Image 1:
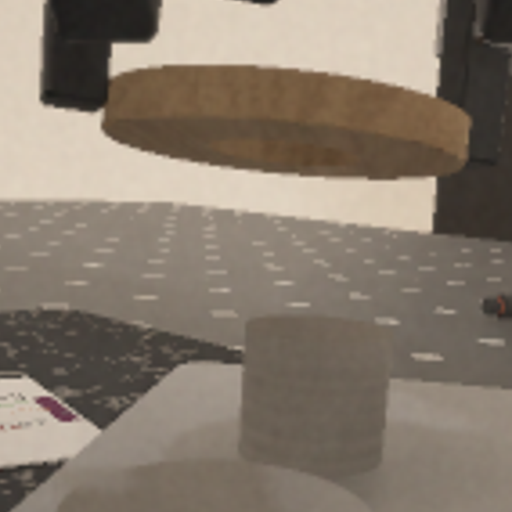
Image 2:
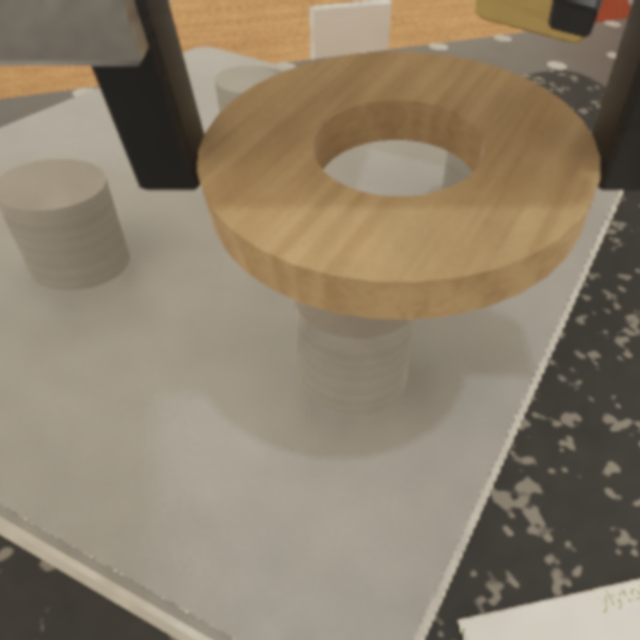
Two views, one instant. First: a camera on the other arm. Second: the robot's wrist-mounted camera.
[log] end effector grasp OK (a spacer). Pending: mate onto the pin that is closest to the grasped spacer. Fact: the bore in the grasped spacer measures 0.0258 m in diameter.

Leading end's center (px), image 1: (284, 153)
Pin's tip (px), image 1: (319, 328)
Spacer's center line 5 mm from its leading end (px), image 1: (287, 122)
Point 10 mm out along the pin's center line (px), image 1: (323, 269)
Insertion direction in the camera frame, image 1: [-0.06, 0.97, 0.25]
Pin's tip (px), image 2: (356, 297)
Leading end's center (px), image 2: (397, 184)
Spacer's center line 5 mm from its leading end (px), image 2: (398, 155)
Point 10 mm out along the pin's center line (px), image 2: (358, 255)
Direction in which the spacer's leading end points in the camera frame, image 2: [0.00, 0.56, 0.83]
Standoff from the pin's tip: 28 mm
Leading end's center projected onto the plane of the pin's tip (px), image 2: (384, 320)
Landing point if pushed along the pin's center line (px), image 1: (274, 320)
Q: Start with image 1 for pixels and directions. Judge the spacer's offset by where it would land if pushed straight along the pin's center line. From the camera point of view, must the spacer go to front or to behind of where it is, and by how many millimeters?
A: To front, 4 mm
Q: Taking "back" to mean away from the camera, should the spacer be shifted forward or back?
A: forward
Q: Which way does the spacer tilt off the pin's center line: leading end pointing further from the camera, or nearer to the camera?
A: Nearer
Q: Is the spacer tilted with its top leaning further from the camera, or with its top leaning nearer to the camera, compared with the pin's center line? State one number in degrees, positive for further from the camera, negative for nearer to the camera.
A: 8
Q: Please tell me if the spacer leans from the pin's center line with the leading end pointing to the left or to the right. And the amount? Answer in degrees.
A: 1° left
